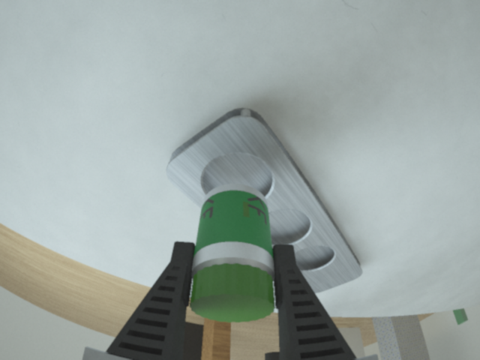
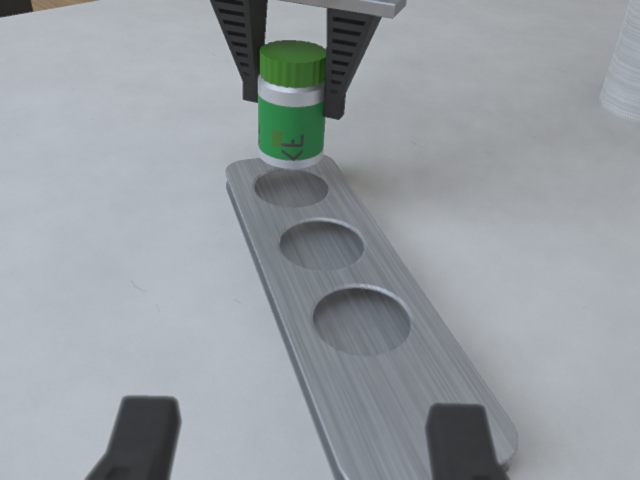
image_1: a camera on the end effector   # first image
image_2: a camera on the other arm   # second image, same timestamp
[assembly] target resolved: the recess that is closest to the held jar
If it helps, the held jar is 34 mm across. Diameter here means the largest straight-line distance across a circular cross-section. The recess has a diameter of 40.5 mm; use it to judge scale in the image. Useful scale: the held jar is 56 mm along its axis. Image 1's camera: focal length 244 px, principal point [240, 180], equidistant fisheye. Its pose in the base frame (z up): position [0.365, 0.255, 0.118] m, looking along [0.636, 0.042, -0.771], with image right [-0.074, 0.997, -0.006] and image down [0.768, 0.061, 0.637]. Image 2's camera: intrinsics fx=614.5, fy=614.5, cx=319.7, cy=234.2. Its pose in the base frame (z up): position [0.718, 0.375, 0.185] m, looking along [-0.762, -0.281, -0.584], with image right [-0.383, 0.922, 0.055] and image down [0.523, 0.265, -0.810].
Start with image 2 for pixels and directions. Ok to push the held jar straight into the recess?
Yes. It's lined up and straight, so slide it straight in.
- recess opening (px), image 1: [237, 183]
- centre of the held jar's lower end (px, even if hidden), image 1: [235, 206]
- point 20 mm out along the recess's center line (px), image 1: [237, 208]
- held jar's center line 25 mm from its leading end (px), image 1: [233, 245]
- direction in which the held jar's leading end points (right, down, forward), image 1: [0.01, -0.63, 0.77]
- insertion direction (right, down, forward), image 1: [0.01, -0.64, 0.77]
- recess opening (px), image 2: [291, 186]
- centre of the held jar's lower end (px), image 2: [290, 156]
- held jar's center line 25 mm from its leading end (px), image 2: [292, 112]
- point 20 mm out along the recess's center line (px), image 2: [292, 153]
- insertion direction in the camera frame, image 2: [-0.05, 0.81, 0.58]
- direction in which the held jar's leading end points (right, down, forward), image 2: [-0.06, 0.81, 0.58]
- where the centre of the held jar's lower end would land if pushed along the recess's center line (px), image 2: [289, 185]
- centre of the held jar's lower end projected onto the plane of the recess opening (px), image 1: [235, 183]
